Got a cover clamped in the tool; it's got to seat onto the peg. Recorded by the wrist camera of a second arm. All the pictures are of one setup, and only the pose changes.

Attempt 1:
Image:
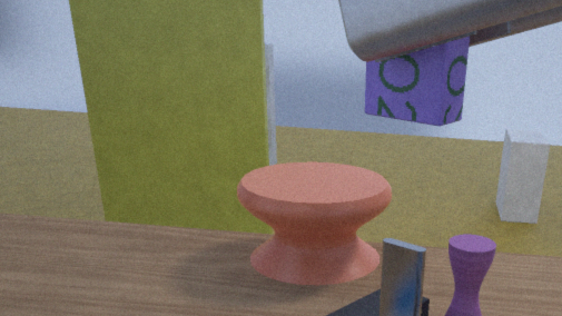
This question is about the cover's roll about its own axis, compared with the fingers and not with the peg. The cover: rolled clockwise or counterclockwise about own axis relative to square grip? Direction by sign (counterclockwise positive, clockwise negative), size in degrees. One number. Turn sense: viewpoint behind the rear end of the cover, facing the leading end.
0

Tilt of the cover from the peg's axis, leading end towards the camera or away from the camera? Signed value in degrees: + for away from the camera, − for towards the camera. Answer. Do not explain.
0

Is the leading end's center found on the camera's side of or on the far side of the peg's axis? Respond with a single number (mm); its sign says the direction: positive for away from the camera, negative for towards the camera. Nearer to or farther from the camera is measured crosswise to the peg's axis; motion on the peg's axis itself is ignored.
0.0

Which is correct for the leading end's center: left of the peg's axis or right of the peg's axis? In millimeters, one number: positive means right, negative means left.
0.0
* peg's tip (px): (404, 244)
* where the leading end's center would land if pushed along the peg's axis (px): (404, 244)
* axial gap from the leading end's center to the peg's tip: 29.4 mm

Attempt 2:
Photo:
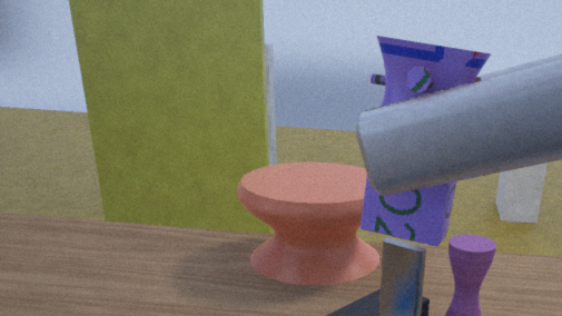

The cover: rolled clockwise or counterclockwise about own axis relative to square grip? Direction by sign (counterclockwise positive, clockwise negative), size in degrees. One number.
0

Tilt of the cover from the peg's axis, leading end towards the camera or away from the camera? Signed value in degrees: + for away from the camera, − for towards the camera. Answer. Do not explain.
-3

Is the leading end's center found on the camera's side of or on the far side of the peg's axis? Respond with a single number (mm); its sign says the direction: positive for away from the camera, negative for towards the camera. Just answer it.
0.1

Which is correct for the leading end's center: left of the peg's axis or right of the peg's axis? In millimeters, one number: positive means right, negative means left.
-0.3
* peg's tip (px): (404, 244)
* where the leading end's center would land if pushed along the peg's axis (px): (403, 244)
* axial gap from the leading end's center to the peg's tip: 3.0 mm

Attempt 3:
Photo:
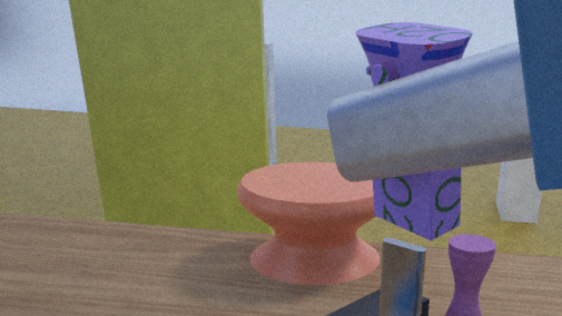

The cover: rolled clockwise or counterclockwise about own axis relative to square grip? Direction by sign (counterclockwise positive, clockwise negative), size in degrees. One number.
0

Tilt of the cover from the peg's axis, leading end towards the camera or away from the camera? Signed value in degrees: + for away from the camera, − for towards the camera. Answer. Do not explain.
8

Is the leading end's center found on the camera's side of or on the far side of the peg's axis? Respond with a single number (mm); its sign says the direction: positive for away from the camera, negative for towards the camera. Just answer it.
1.3

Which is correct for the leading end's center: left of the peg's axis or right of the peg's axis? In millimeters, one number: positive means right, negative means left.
2.4
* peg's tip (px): (404, 244)
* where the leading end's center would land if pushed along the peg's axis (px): (414, 243)
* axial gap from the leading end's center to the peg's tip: 5.7 mm

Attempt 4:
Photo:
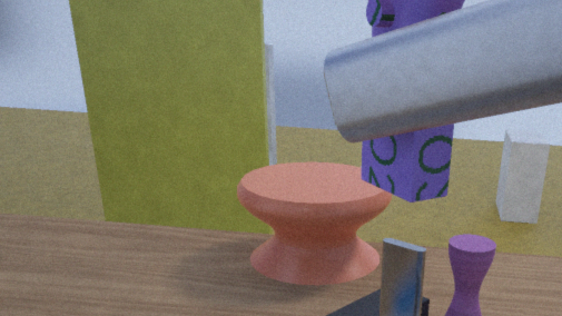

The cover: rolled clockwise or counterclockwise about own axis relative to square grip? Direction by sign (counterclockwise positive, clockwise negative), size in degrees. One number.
-22

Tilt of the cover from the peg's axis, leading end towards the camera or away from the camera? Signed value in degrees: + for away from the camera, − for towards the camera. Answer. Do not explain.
0

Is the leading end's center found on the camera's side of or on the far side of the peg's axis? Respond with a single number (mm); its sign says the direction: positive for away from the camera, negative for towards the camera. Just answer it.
-4.7

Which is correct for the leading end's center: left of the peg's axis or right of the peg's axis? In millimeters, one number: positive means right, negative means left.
-1.2
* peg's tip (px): (404, 244)
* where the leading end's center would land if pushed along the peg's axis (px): (398, 252)
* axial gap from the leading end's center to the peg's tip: 15.1 mm

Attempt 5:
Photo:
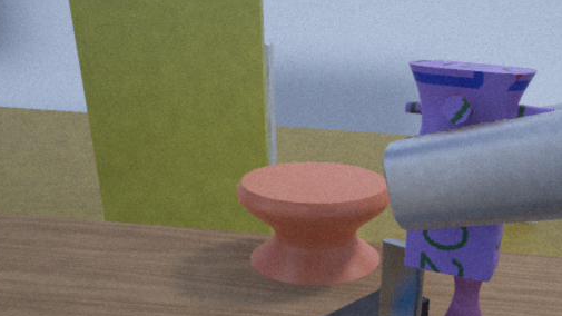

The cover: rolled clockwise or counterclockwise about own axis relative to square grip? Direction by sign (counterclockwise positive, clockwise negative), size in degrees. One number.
13

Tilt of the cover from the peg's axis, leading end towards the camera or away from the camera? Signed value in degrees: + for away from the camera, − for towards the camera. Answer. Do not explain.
0

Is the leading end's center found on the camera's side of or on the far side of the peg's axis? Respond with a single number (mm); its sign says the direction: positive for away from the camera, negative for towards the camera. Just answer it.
-10.3

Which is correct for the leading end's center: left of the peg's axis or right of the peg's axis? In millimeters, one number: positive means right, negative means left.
11.0
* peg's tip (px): (404, 244)
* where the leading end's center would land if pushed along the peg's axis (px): (451, 266)
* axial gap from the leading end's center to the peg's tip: 0.1 mm

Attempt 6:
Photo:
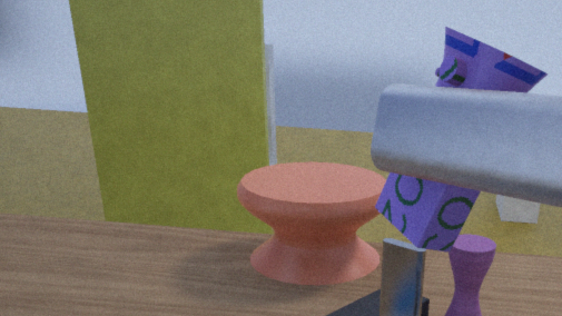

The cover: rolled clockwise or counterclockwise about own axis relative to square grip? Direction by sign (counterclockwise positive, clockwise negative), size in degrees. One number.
-11

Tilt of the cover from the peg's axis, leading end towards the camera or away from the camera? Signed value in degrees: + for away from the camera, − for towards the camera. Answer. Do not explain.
-2

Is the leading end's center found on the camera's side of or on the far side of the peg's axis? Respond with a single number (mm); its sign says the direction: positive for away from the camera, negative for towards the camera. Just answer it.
-4.0

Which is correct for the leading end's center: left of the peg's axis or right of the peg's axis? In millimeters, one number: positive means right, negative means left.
1.3
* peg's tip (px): (404, 244)
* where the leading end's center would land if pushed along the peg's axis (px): (409, 251)
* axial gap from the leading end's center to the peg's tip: 5.4 mm

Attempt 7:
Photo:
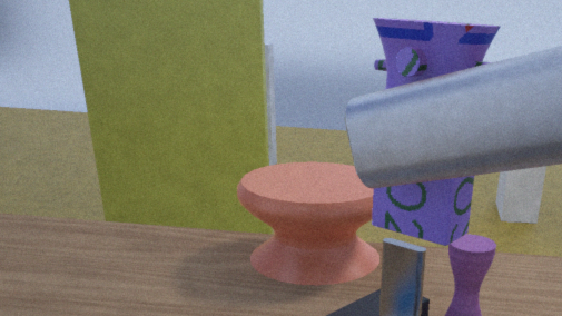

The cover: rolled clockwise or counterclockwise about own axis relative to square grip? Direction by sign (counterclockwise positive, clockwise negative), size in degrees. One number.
0

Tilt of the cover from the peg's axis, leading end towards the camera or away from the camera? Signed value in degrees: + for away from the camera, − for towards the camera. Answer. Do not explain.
0

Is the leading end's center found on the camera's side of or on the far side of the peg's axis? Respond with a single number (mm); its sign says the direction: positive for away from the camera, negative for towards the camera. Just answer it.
-8.7

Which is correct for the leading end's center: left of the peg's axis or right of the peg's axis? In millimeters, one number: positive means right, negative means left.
3.2
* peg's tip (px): (404, 244)
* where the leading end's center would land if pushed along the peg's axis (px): (417, 260)
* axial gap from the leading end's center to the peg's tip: 7.3 mm

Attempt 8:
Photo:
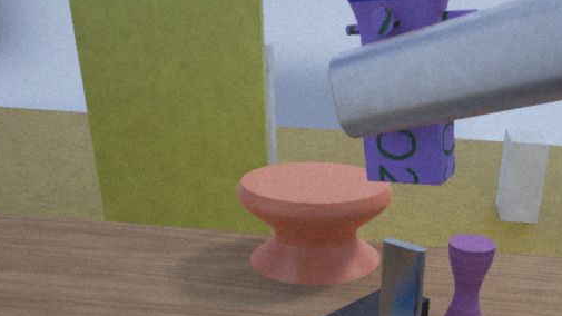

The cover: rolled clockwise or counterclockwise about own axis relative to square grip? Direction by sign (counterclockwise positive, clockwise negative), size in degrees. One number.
9

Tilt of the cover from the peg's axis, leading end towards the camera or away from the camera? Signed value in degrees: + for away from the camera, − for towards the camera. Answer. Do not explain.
2

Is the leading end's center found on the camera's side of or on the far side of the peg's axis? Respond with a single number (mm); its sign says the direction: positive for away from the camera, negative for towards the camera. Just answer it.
6.5

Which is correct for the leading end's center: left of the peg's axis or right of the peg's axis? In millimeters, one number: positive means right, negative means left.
0.6
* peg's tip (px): (404, 244)
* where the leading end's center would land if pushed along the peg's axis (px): (407, 234)
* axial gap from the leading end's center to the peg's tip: 14.6 mm
